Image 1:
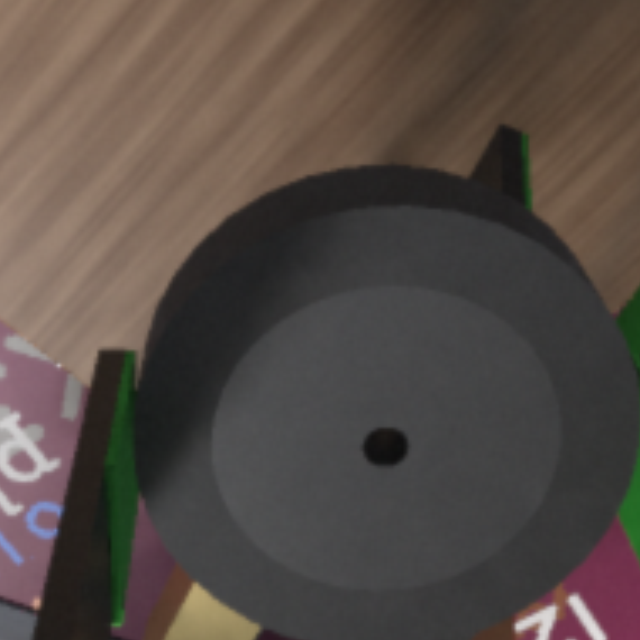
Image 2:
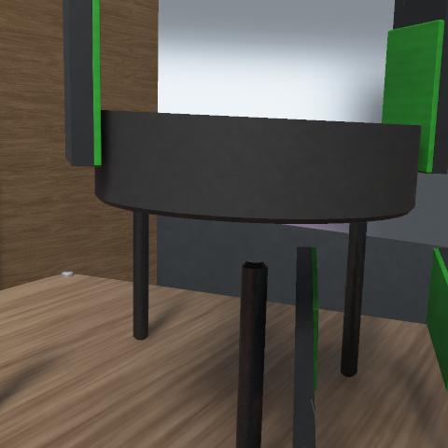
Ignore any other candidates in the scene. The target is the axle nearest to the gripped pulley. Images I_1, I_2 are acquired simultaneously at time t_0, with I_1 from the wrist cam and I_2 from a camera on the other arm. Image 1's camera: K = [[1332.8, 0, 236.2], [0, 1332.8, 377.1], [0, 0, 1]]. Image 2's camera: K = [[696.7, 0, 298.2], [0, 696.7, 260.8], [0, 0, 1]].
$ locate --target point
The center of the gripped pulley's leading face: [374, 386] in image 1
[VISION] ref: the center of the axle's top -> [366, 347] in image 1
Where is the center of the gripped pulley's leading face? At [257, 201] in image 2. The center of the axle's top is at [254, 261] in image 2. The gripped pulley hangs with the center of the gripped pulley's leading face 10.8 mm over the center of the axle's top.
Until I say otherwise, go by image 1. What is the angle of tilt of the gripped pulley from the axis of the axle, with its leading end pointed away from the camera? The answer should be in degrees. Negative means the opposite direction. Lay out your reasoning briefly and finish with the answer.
Leading end at [374, 386]
10 mm back along its center line: [382, 427]
If it were straight, that would be at [382, 427]
The difference has a component of 0.0 px toward the camera
At about 7.84 px/mm, that's 0.0 / 7.84 = 0.0 mm
Its tail end leans asin(0.0 / 10) = 0° that way
=> 0
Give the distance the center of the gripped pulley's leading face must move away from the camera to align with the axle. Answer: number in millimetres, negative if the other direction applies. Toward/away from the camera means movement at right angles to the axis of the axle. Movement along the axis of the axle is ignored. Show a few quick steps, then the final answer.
Image 1: leading end at [374, 386], axle at [366, 347]
Image 2: leading end at [257, 201], axle at [254, 261]
Let g be the gap along the axis, d the offset away from image 1's camera, and s the offset to the right in image 1
s ≈ 0.0 mm
In image 1 it looks 4.7 mm out along the axis: 0.44 g + 0.9 d = 4.7
In image 2 it looks 10.6 mm out along the axis: 0.98 g - 0.17 d + 0.1 s = 10.6
Solving: g = 10.8 mm, d = -0.1 mm
=> +0.1
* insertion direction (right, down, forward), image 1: [0.01, -0.45, 0.89]
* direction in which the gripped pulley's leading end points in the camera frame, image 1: [0.01, -0.45, 0.89]
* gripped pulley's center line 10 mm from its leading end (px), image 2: [259, 143]
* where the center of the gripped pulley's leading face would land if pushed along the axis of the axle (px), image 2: [254, 261]
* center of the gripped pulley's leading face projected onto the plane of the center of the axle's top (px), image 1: [366, 347]
